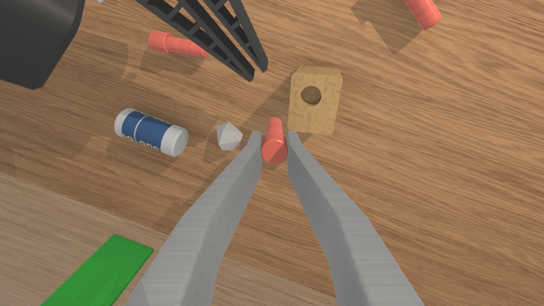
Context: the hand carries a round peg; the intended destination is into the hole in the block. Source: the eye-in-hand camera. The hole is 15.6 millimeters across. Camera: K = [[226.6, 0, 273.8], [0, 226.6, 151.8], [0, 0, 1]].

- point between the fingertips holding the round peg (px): (274, 146)
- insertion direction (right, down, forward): [0.19, -0.47, 0.86]
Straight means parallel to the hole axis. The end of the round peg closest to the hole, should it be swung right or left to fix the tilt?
It should be swung right.
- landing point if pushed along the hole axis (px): (274, 122)
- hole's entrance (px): (310, 96)
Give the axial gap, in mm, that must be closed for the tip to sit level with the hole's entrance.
Can't tell exactly from nearly end-on: roughly 0 to 8 mm. A side view would settle it.
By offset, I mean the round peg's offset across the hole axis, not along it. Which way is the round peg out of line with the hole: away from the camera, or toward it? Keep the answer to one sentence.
It is out of line away from the camera.
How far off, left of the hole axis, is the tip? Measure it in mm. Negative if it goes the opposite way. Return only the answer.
18.7
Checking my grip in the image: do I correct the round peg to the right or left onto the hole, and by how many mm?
Right, 18.7 mm
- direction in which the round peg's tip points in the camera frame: [0.00, -0.48, 0.88]
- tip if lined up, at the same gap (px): (310, 97)
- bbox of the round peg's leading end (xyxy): [267, 117, 280, 129]
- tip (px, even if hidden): (274, 123)
